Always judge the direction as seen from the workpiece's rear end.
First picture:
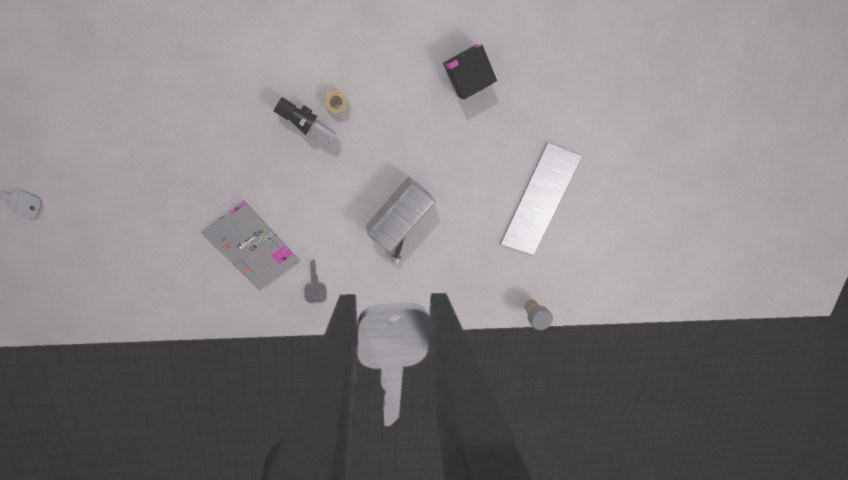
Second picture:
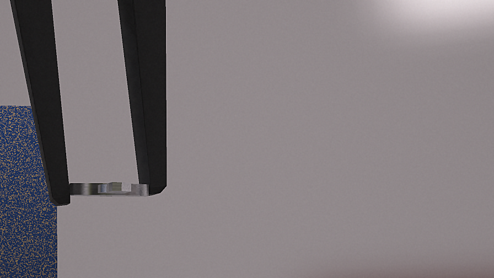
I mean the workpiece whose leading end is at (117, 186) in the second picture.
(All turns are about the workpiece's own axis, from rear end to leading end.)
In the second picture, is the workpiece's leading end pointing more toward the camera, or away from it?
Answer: toward
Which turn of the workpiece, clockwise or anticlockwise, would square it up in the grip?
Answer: clockwise
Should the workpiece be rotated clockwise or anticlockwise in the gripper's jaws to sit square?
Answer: clockwise
